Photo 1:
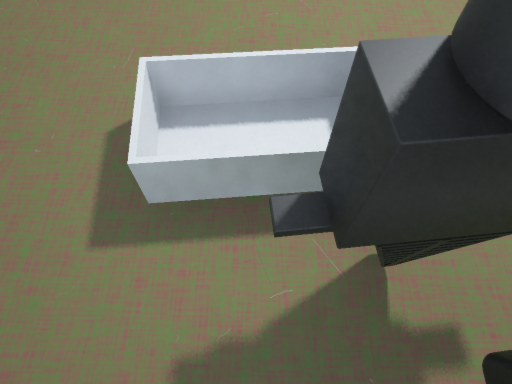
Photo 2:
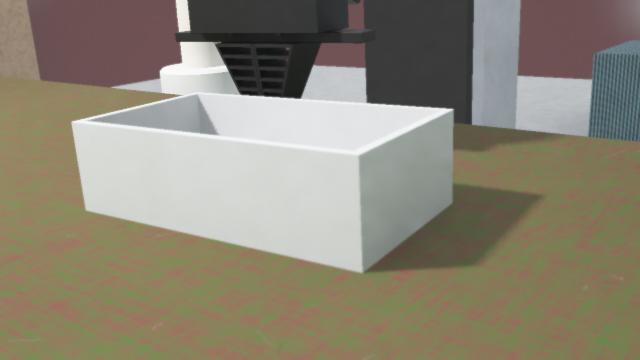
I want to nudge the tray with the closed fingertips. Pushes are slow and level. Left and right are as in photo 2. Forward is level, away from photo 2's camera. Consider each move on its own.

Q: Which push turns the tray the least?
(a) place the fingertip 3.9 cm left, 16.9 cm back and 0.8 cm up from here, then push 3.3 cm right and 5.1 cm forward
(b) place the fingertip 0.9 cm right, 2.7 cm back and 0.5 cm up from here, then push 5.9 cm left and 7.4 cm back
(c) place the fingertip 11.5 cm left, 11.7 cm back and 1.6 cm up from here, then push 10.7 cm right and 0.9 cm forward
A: (a)

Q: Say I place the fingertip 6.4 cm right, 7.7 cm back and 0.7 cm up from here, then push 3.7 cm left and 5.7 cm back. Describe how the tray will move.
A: It slides, and turns clockwise by about 30° (seen from above).

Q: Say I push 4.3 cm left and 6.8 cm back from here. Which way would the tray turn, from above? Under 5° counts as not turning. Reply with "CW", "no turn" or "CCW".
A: CCW

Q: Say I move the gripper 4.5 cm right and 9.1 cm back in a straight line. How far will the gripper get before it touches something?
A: About 7.0 cm

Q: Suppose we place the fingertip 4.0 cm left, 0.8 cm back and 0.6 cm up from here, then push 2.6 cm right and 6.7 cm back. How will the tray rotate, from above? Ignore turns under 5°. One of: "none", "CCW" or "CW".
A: CCW

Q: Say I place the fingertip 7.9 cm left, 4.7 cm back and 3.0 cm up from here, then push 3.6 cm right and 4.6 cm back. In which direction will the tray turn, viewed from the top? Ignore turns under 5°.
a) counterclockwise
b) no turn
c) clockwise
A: a

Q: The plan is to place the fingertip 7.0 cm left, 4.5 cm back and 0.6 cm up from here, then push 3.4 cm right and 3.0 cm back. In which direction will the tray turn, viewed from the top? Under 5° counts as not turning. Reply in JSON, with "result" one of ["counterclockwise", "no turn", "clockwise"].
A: {"result": "no turn"}

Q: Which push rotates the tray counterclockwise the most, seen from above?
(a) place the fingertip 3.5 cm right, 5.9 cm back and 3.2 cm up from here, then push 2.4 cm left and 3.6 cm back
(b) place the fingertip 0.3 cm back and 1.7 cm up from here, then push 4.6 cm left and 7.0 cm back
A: (b)

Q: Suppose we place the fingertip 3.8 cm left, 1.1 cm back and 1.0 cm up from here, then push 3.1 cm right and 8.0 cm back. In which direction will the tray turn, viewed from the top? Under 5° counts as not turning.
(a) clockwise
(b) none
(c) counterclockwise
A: c

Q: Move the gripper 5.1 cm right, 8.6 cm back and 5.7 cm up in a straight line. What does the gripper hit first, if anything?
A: Nothing

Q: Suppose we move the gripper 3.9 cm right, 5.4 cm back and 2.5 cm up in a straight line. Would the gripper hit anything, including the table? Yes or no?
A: No

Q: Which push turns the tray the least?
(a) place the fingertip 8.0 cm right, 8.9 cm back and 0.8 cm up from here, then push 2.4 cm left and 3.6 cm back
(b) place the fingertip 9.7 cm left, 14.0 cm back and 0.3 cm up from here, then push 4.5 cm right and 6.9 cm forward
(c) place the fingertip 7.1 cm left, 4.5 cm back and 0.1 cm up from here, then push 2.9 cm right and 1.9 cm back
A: (c)
